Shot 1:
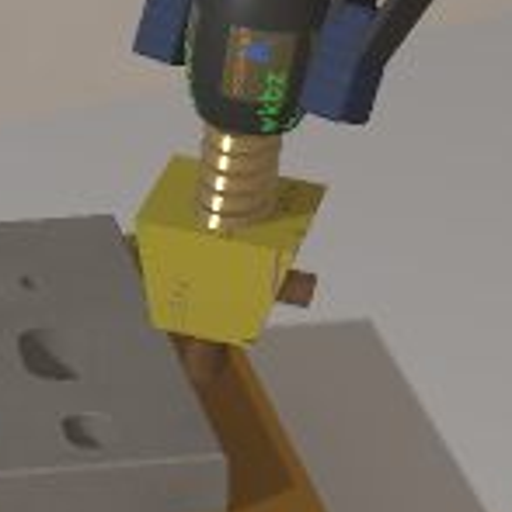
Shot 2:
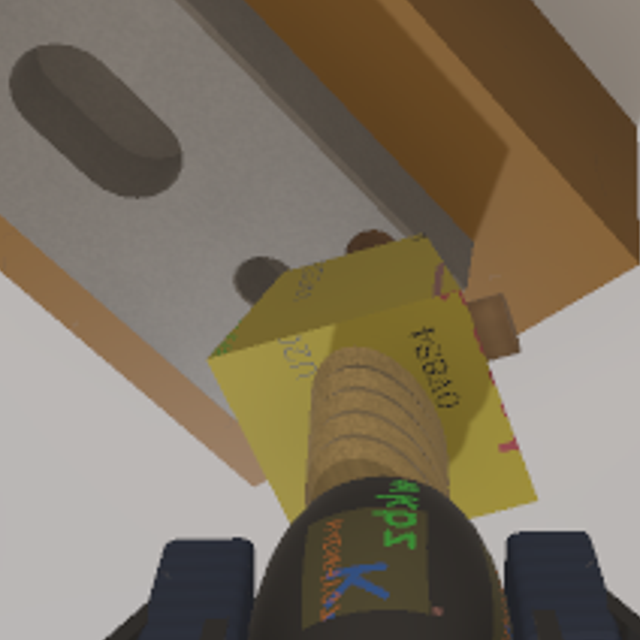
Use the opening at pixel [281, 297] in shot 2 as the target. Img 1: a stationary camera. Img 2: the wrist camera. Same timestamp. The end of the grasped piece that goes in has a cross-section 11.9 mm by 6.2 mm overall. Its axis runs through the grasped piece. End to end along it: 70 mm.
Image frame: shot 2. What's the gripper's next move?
Swing the grasped piece's rear end 7 degrees left and 4 degrees away from the camera, pivoting on its tip. Twist it 23 degrees counterclockwise, as seen from its rear end. Move the grasped piece 10.7 mm left and 15.8 mm away from the camera. Then slide it straight in.

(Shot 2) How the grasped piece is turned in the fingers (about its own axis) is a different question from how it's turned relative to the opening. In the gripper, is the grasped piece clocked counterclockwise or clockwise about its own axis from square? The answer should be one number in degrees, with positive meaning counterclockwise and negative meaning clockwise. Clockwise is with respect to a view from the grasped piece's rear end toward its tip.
+19
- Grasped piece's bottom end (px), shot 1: (205, 367)
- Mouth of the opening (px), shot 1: (90, 429)
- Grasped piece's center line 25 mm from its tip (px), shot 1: (228, 227)
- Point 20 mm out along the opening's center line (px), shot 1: (88, 316)
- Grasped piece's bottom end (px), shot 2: (380, 269)
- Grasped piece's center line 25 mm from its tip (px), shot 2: (380, 406)
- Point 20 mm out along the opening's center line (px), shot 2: (247, 401)
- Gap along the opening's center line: 9.4 mm
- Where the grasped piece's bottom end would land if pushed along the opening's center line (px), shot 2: (390, 223)
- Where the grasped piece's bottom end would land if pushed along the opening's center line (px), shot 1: (205, 419)

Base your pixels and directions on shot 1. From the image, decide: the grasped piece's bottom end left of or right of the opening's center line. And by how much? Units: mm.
18.7 mm right

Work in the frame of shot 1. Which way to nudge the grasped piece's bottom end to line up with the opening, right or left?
Left
